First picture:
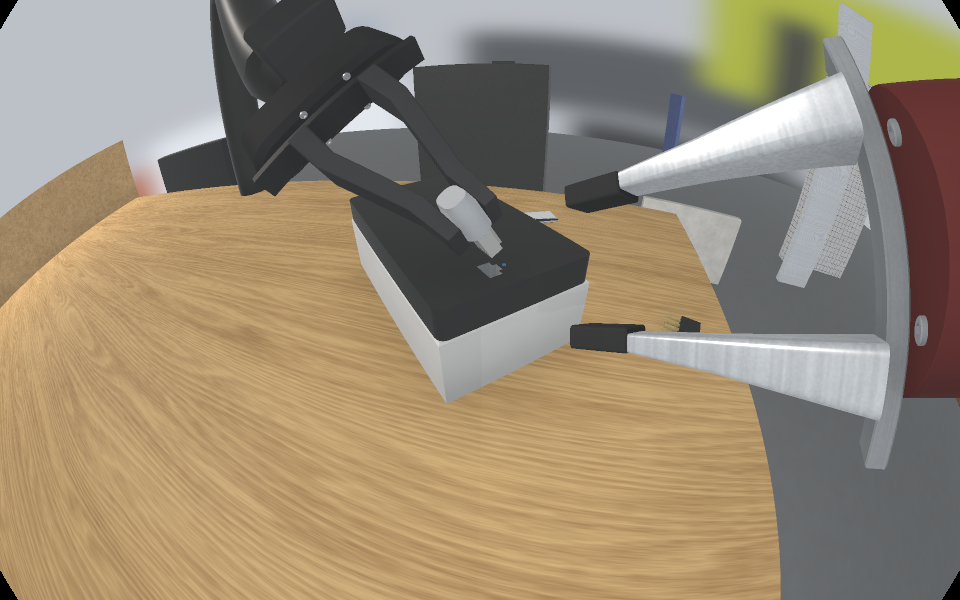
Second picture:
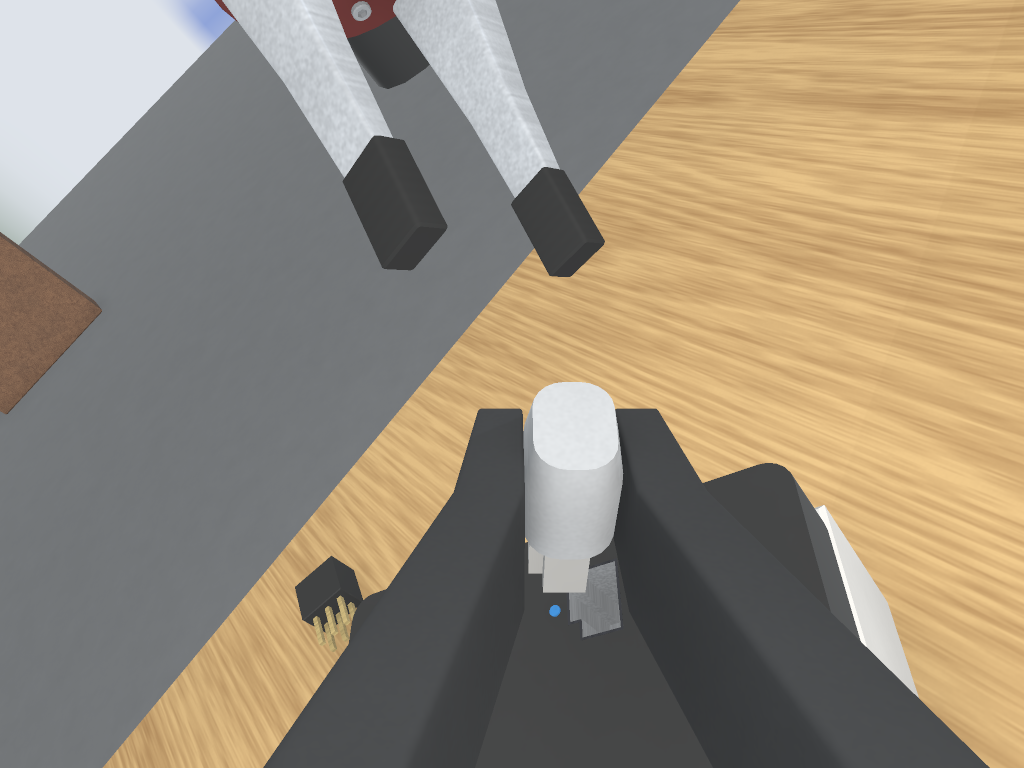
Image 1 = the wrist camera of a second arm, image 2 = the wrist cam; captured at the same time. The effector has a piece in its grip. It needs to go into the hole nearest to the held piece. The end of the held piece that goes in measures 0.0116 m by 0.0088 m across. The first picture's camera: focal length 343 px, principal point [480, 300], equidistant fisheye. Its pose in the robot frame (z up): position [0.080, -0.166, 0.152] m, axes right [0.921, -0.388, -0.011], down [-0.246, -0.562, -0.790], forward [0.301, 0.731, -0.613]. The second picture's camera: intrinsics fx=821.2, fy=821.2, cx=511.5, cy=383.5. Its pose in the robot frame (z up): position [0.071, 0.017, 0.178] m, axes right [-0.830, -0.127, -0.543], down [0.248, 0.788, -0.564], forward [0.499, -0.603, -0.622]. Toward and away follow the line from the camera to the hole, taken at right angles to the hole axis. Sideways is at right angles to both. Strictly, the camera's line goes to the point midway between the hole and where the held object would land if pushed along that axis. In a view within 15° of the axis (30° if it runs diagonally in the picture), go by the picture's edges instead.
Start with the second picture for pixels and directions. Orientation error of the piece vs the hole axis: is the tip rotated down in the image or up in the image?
Down
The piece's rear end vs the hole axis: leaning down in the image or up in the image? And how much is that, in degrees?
Up, 24.4°
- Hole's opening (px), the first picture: [489, 270]
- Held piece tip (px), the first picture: [490, 248]
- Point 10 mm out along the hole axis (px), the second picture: [569, 573]
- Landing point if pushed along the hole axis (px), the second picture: [600, 592]
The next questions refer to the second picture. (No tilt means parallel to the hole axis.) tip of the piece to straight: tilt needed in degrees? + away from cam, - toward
-22.7°
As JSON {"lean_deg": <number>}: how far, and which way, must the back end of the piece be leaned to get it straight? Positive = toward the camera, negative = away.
{"lean_deg": -22.7}
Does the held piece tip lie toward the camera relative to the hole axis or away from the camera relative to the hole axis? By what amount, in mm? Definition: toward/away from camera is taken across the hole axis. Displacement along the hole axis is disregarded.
Away, 0.7 mm
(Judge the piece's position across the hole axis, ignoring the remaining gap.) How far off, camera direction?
0.7 mm too far from the camera.
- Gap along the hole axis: 12.6 mm
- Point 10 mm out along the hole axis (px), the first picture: [489, 251]
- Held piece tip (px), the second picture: [562, 560]
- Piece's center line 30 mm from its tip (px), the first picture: [456, 204]
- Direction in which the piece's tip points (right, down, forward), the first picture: [0.47, 0.49, 0.74]
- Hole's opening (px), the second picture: [599, 598]
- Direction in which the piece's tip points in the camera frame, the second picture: [0.00, 0.67, 0.74]
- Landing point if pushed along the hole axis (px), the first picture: [490, 271]
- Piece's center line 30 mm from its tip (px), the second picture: [572, 445]
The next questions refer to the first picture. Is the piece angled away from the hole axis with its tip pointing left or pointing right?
Right
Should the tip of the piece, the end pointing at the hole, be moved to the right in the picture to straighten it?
No
